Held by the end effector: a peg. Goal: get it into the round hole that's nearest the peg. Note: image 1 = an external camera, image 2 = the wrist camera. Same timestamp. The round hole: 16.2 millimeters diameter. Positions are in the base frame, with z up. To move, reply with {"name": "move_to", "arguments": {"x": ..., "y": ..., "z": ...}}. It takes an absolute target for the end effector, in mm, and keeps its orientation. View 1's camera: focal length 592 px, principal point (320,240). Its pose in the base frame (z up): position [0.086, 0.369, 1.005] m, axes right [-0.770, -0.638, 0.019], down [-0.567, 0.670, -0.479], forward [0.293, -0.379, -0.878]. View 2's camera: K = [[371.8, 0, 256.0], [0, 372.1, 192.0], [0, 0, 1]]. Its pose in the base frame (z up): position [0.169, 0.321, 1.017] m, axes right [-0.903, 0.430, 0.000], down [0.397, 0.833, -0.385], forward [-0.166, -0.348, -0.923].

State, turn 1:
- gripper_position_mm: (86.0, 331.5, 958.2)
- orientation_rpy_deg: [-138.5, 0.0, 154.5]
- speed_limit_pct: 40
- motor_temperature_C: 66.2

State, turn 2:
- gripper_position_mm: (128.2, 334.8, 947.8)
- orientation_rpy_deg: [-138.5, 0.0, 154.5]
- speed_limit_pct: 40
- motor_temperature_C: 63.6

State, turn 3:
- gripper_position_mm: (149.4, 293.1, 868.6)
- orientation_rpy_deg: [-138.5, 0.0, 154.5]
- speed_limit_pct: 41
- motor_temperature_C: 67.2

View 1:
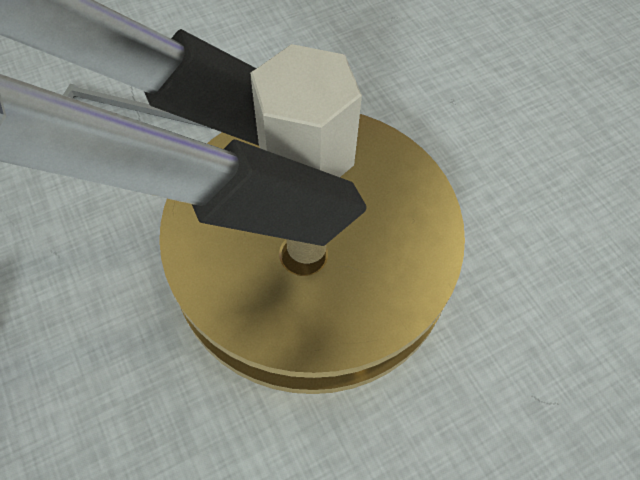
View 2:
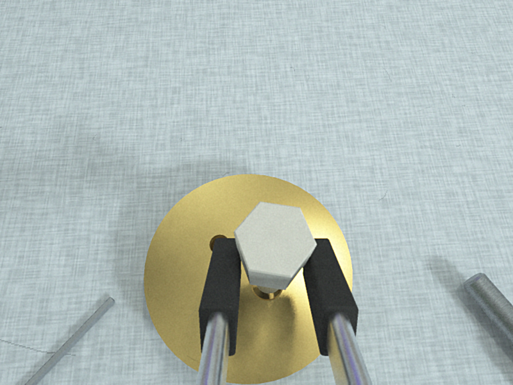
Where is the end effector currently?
(149.4, 293.1, 868.6)
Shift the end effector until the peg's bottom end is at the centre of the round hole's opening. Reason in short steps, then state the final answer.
Now at (149.4, 293.1, 868.6)
Move by (1.0, 0.6, -5.1)
x: 149.4 + 1.0 = 150.4
y: 293.1 + 0.6 = 293.7
z: 868.6 - 5.1 = 863.5
Answer: {"name": "move_to", "arguments": {"x": 150.4, "y": 293.7, "z": 863.5}}
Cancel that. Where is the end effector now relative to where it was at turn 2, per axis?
(21.2, -41.7, -79.2)
